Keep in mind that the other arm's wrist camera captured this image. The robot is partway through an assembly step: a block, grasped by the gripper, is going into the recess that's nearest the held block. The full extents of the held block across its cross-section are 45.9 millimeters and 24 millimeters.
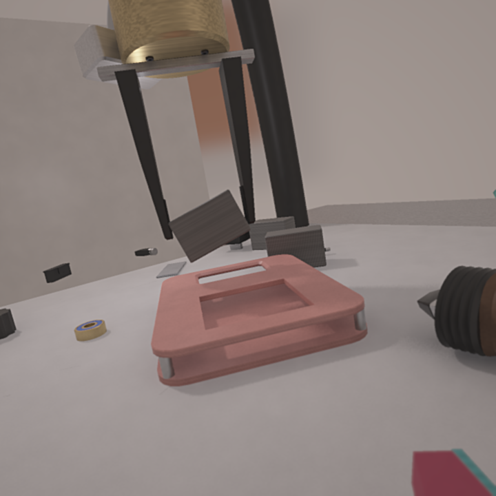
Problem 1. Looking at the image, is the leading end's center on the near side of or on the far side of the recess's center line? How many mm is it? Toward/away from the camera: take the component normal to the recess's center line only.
Unclear from this view: somewhere between 11.0 mm to the near side and 1.0 mm to the far side. I'd look again from closer, or from another side.
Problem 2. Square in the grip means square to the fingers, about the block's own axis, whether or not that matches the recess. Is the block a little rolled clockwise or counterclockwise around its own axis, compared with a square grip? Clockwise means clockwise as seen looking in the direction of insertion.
Clockwise
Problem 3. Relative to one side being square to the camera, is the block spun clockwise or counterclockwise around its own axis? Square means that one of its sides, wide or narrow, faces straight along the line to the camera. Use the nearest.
Clockwise
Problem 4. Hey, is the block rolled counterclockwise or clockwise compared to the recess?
Clockwise
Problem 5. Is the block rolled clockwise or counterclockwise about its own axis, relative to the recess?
Clockwise
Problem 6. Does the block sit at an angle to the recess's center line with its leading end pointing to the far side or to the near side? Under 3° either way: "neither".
Near side
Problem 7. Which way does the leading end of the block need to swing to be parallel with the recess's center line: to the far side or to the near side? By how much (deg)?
Far side, 6.8°
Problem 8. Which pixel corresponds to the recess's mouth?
[231, 271]
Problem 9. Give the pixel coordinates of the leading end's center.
[221, 245]
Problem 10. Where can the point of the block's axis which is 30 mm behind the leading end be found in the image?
[199, 207]
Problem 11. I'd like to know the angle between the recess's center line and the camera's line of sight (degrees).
76.0°
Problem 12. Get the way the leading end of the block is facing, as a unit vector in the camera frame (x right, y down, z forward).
[0.49, 0.87, 0.09]
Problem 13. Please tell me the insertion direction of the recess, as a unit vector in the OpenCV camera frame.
[0.16, 0.97, 0.19]
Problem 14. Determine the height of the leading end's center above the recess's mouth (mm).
20.1 mm
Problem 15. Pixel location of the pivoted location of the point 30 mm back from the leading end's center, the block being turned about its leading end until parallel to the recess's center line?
[213, 202]
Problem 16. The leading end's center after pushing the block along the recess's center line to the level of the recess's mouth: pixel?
[226, 273]
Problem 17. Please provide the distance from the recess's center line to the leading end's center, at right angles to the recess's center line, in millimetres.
4.1 mm
